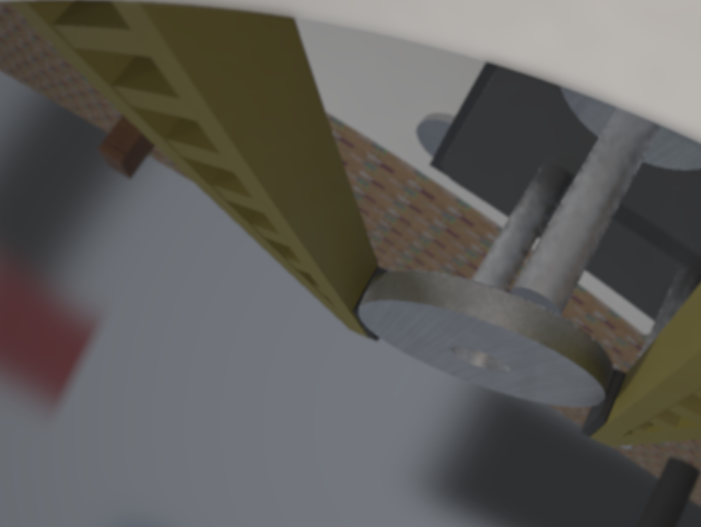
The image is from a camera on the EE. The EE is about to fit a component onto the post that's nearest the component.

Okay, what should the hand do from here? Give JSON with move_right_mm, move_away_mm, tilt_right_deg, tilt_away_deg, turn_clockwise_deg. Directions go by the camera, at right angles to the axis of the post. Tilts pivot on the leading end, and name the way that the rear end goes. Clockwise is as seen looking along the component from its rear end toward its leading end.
{"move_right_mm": 4.4, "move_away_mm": 2.6, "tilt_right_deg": -9, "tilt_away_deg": 1, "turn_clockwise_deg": 0}
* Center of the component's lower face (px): (489, 332)
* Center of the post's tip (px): (535, 302)
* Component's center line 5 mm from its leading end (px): (479, 359)
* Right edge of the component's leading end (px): (607, 377)
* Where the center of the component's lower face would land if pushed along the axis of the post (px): (516, 285)
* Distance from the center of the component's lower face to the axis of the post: 5 mm
